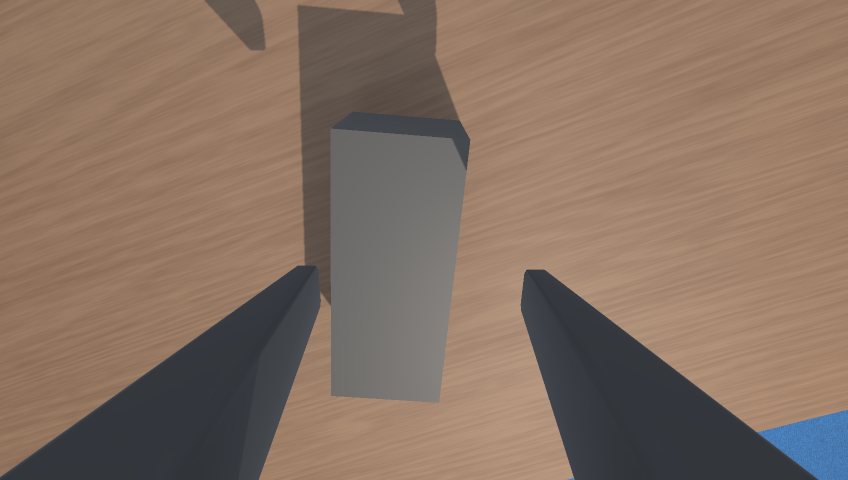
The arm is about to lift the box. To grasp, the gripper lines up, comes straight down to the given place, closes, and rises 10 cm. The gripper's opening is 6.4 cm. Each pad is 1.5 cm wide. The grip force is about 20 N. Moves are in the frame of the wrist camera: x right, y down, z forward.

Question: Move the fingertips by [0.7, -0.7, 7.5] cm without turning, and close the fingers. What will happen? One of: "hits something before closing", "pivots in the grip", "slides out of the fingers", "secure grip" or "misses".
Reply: hits something before closing
